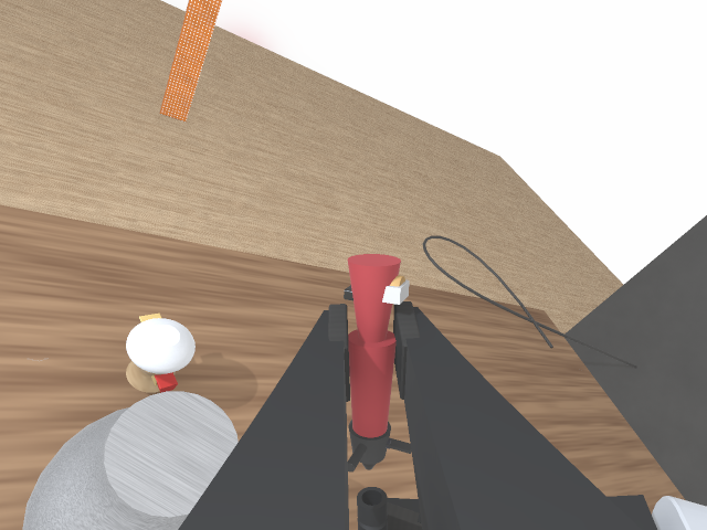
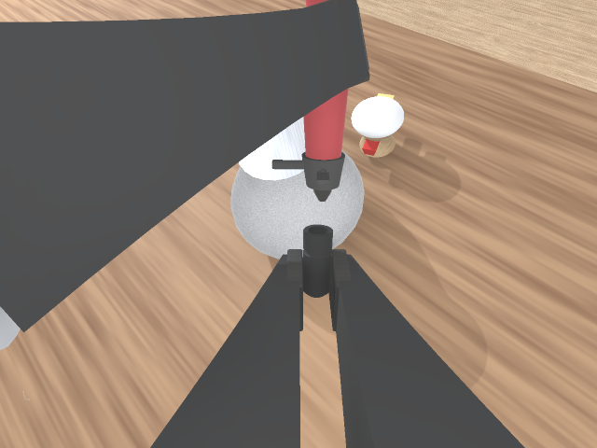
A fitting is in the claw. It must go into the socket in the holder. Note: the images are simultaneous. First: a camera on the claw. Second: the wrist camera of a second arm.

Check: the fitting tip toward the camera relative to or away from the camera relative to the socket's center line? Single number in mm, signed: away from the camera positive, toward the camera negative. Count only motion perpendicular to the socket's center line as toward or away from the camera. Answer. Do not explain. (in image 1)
1.4
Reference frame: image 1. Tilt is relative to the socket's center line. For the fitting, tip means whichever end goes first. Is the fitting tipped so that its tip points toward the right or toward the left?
Its tip points toward the left.
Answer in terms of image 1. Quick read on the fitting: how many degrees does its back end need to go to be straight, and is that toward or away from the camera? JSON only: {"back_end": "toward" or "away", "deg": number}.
{"back_end": "away", "deg": 2}
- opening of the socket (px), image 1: (372, 497)
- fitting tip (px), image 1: (368, 467)
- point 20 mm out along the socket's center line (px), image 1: (370, 441)
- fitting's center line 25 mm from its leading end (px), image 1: (370, 397)
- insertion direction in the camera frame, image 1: [0.03, 0.98, 0.21]
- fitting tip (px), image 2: (322, 200)
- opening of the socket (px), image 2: (318, 230)
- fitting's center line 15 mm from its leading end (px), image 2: (323, 154)
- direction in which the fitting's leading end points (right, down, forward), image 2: [0.01, 0.90, 0.44]
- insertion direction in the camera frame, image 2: [-0.01, 0.92, 0.39]
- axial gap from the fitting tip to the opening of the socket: 10.0 mm
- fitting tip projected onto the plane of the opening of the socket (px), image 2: (321, 228)
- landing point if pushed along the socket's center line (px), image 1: (369, 494)
